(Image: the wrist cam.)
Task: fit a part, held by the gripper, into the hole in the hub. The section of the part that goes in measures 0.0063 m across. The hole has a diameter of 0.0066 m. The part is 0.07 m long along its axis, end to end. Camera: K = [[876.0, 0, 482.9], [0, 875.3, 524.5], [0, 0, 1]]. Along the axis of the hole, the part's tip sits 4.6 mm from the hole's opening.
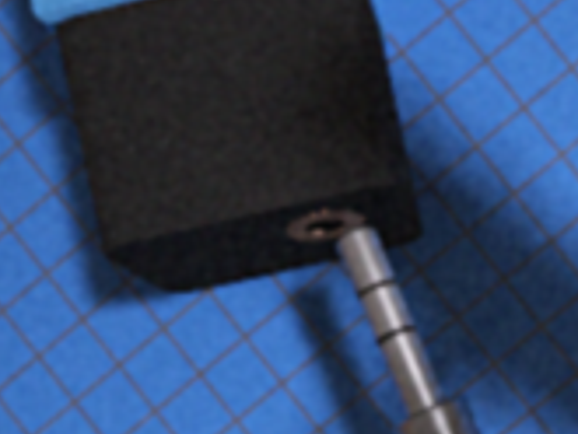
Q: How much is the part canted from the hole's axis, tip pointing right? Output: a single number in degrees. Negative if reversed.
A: -11

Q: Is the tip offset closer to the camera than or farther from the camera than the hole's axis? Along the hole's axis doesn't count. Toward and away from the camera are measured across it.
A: closer

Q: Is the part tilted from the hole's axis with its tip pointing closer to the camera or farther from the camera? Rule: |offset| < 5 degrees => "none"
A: none
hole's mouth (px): (325, 225)
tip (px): (353, 233)
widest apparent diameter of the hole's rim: 41 px
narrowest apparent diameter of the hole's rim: 14 px
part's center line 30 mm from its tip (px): (429, 416)
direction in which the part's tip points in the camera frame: [-0.38, -0.92, -0.01]
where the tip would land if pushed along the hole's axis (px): (347, 204)
